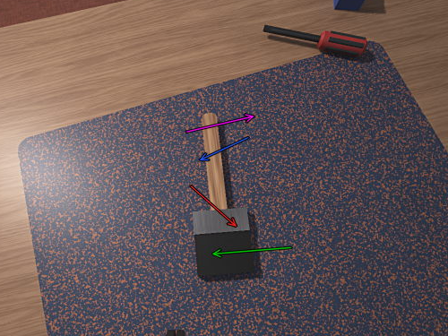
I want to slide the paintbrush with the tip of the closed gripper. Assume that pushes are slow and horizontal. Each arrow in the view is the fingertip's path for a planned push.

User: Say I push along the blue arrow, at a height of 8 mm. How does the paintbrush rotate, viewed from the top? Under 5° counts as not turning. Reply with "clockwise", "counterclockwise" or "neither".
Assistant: counterclockwise
